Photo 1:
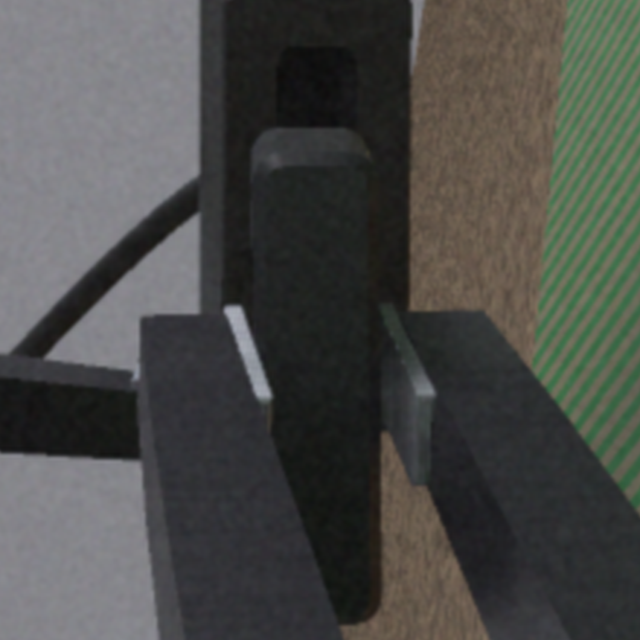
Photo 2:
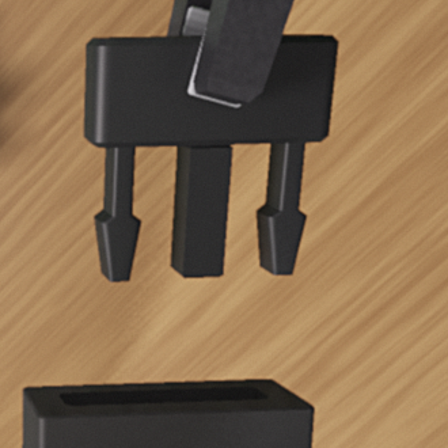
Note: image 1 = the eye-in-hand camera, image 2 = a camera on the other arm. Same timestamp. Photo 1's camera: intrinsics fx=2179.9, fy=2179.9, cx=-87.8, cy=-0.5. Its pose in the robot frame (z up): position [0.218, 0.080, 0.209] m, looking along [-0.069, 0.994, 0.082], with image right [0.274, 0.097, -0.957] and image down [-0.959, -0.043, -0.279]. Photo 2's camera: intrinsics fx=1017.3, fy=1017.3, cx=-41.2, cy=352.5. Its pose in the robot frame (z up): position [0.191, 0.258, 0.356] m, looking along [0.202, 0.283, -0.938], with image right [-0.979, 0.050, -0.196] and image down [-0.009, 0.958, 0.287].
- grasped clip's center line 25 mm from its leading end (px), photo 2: x=206, y=123
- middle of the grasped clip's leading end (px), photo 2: x=196, y=273
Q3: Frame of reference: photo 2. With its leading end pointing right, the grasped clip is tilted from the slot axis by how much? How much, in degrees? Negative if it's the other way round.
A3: -1
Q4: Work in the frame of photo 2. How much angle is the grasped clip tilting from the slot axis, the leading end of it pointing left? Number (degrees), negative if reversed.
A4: 1
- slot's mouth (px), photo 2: x=163, y=396
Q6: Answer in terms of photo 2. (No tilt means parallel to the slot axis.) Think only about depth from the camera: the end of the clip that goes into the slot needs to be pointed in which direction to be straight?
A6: Toward the camera
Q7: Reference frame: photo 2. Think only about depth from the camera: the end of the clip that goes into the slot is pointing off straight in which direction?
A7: Away from the camera
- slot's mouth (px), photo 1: x=316, y=214
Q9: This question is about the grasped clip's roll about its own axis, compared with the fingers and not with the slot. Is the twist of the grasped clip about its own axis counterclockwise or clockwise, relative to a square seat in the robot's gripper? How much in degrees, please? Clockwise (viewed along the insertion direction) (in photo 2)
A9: counterclockwise, 1 degree
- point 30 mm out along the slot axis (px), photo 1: x=362, y=272
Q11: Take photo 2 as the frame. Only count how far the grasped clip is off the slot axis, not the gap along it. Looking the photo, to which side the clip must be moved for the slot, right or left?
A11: Left
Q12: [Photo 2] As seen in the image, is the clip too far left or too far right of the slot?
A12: Too far right
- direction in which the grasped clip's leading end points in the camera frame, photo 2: [0.01, 0.94, 0.33]
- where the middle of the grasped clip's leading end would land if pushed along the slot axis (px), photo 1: x=275, y=247
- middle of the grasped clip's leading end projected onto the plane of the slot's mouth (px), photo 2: x=190, y=402
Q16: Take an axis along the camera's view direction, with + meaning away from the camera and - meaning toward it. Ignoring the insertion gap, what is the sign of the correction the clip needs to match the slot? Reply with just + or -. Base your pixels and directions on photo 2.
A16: +
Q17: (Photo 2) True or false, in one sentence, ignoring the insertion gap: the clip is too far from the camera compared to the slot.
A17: False, it is not too far from the camera.
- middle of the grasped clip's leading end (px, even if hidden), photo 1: x=304, y=293
